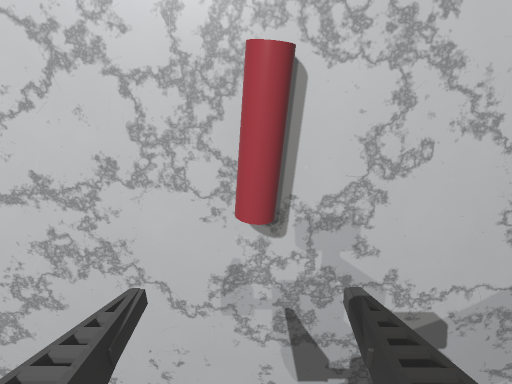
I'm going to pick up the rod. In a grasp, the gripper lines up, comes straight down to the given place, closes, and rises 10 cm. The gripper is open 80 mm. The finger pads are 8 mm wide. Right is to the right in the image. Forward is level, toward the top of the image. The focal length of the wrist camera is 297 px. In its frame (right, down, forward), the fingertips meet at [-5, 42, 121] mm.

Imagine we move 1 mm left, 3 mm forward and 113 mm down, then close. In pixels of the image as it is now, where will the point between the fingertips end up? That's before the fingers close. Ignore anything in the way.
[252, 191]

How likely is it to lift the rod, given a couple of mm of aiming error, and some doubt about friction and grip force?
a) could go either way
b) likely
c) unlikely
c

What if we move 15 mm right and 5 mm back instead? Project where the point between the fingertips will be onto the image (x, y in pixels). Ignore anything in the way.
[280, 306]

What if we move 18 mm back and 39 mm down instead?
[249, 272]

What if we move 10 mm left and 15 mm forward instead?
[218, 264]

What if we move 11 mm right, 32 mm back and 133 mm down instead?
[267, 220]

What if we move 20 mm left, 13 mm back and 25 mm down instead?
[207, 281]

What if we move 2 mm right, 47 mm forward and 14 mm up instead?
[245, 202]

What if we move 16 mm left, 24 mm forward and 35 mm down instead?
[214, 206]
